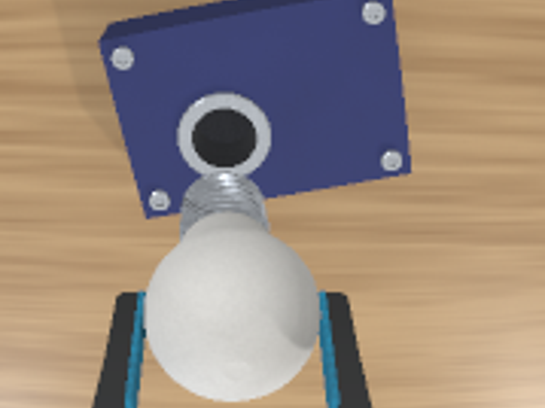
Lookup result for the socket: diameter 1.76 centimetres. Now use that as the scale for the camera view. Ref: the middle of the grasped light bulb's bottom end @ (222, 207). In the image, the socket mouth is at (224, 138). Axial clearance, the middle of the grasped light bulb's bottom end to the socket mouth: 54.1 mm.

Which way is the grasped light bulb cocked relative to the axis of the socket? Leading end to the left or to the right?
Left
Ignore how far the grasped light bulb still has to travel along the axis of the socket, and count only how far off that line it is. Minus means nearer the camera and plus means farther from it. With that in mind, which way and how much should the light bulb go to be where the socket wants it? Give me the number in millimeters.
+8.7 mm
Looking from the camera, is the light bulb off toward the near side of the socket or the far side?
Near side
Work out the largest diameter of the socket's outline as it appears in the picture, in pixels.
65
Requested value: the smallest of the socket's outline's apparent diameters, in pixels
59
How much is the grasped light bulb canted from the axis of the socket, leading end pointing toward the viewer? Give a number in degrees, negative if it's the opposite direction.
0
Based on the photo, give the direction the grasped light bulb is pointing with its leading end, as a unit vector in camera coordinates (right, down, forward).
[-0.06, -0.42, 0.90]
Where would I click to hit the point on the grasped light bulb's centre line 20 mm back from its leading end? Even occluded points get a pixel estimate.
(227, 262)
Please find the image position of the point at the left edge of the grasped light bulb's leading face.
(183, 207)
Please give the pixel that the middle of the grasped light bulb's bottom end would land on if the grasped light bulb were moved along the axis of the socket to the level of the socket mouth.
(224, 108)
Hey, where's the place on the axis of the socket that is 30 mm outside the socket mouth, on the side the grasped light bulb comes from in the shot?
(223, 190)
